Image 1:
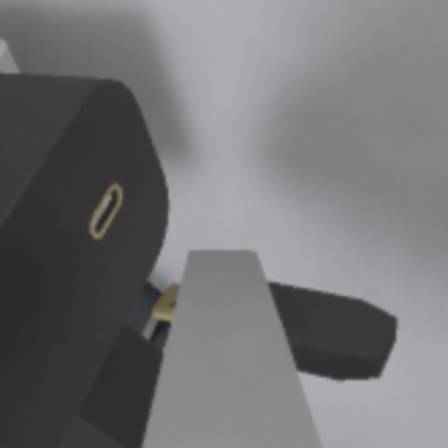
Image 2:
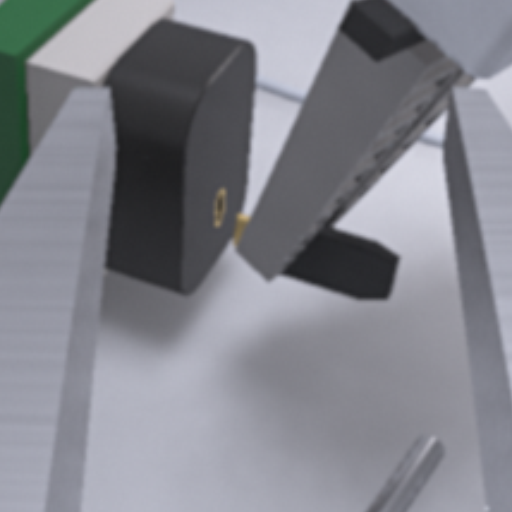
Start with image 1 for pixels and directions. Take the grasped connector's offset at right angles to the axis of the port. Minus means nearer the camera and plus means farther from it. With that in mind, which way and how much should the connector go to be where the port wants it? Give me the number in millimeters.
-7.3 mm
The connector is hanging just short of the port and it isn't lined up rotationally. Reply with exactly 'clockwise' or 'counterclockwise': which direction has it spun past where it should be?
clockwise
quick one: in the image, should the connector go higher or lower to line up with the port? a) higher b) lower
a
